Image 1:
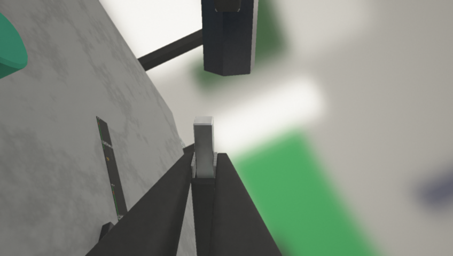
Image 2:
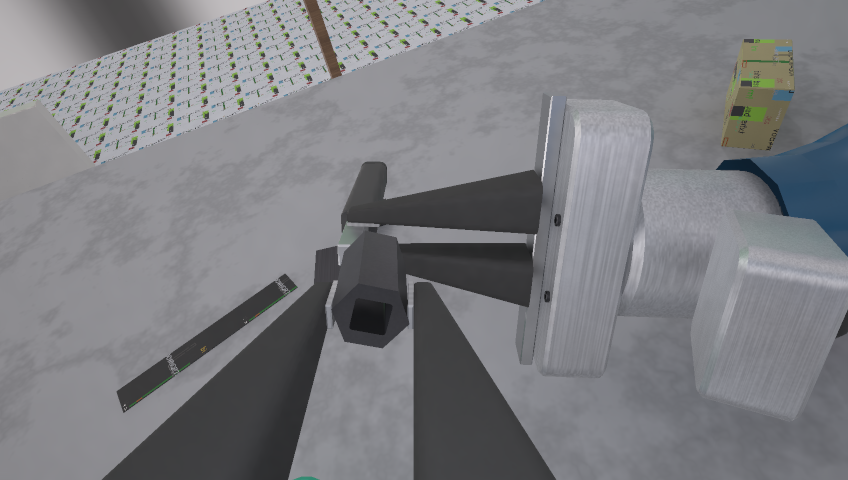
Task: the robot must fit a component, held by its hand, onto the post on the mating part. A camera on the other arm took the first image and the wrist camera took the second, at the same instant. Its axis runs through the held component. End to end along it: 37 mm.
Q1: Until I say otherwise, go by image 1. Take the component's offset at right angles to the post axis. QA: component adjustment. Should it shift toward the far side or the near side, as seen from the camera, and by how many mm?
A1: Far side, 13.4 mm

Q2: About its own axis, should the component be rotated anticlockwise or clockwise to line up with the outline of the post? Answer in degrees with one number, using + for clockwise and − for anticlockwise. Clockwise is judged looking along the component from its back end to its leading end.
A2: -14

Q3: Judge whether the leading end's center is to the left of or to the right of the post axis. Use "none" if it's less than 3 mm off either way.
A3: right

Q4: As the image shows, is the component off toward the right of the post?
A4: Yes

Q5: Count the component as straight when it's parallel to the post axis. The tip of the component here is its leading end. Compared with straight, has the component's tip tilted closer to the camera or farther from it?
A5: Farther from the camera.
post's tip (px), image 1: (203, 119)
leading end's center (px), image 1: (229, 68)
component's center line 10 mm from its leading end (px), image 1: (229, 42)
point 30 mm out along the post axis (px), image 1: (200, 58)
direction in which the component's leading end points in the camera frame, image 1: [0.00, 0.87, 0.49]
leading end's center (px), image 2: (375, 257)
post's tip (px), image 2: (349, 256)
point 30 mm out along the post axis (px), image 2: (338, 293)
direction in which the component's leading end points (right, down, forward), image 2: [-0.07, -0.39, 0.92]
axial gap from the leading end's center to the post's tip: 28.3 mm
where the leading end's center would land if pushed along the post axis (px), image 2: (380, 227)
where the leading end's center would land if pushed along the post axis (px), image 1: (229, 131)

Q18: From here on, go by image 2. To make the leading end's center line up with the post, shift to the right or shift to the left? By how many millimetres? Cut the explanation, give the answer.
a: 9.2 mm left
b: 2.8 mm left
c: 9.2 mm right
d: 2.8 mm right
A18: a

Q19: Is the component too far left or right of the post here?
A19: right
